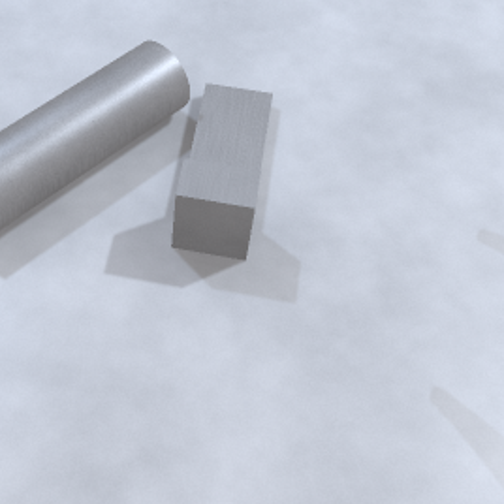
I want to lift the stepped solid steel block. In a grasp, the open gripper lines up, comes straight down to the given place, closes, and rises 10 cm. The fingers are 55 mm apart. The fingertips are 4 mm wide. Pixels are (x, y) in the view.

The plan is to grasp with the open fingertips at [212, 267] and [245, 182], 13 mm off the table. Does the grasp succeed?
Yes.
